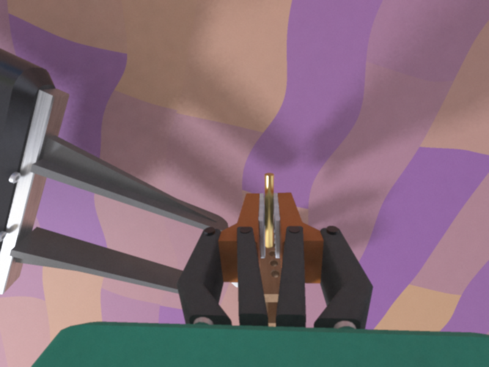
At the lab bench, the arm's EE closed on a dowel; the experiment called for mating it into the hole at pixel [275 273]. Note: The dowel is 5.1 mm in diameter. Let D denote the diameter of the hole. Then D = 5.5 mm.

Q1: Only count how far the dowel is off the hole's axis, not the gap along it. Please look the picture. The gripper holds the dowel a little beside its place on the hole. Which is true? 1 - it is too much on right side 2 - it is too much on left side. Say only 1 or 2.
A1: 2

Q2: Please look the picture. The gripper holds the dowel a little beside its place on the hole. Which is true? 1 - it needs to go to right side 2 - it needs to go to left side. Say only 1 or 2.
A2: 1

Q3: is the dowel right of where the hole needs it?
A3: no

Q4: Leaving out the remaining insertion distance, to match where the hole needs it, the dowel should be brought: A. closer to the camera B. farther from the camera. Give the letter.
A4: A
